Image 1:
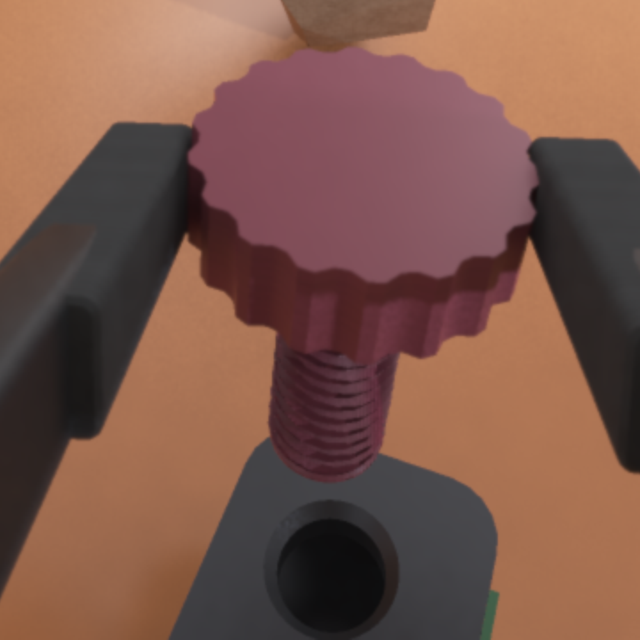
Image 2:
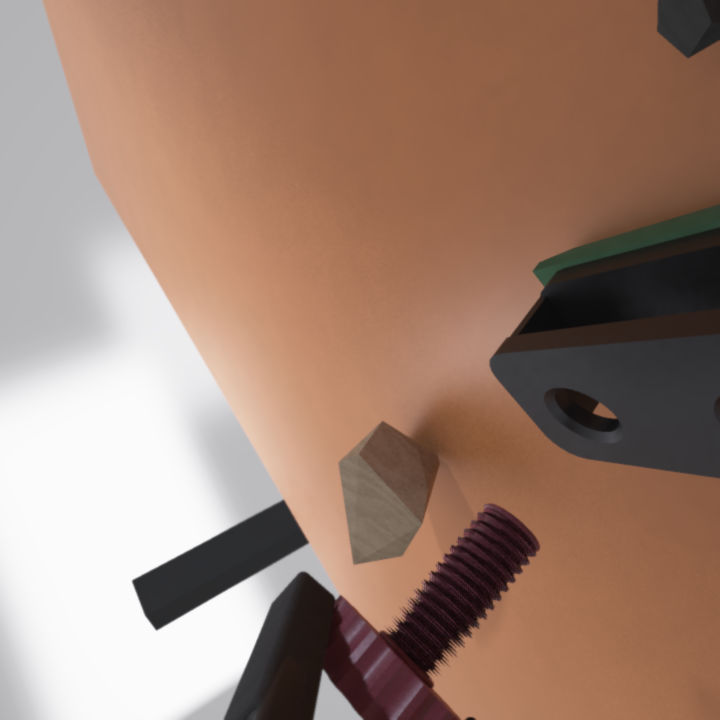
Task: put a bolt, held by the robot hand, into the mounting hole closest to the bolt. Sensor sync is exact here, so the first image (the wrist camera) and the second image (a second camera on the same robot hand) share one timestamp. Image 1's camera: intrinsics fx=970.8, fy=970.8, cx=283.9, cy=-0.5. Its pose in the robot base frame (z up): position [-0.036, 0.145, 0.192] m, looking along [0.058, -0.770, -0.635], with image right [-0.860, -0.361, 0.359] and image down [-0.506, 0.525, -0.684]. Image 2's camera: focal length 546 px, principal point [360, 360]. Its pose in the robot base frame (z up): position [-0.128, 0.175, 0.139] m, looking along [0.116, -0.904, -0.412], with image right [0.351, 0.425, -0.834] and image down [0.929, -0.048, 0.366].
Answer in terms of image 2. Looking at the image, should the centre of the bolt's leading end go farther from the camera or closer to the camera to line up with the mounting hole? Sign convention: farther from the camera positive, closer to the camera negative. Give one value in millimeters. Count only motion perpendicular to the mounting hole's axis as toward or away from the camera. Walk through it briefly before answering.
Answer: Image 2: tip at [513, 525], mounting hole at [582, 415]
Image 1: tip at [325, 431], mounting hole at [331, 566]
Let g be the gap along the axis, d the offset away from image 2's camera, and s the offset to the right in image 2
s ≈ 0.4 mm
In image 2 it looks 30.5 mm out along the axis: 0.88 g + 0.47 d = 30.5
In image 1 it looks 15.9 mm out along the axis: 0.44 g + 0.84 d - 0.33 s = 15.9
Solving: g = 34.0 mm, d = 1.3 mm
Answer: -1.3

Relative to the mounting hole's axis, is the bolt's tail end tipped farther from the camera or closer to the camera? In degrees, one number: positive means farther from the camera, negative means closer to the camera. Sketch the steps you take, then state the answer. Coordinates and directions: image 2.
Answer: If it were straight, the bolt would be seen about 75° from end-on
It's seen about 75° from end-on
Its tail end leans 75 - 75 = 0°
Answer: 0

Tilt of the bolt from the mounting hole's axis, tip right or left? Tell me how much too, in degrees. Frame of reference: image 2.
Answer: right, 5°
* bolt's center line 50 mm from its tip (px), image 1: [363, 149]
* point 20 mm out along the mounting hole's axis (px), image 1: [331, 495]
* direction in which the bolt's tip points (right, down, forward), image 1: [-0.06, 0.85, 0.52]
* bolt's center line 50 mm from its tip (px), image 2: [368, 704]
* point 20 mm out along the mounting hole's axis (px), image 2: [542, 477]
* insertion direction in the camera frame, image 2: [0.62, -0.71, 0.33]
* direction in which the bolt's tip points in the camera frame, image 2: [0.69, -0.67, 0.29]
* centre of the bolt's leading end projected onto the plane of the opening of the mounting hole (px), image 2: [581, 419]
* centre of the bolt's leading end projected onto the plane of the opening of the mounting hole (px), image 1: [325, 557]

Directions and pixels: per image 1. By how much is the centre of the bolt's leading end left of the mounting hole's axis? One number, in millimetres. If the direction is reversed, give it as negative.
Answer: +1.0

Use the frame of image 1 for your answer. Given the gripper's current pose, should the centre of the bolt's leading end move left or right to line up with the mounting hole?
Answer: right

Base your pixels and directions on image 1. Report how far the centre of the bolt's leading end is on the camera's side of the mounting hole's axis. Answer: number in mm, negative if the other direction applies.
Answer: -1.4

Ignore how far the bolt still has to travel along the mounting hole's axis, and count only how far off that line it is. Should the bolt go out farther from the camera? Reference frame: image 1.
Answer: No

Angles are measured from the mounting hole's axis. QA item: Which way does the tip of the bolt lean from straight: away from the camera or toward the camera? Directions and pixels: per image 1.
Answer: The tip leans 2° toward the camera.

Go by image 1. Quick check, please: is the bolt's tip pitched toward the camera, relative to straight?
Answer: Yes
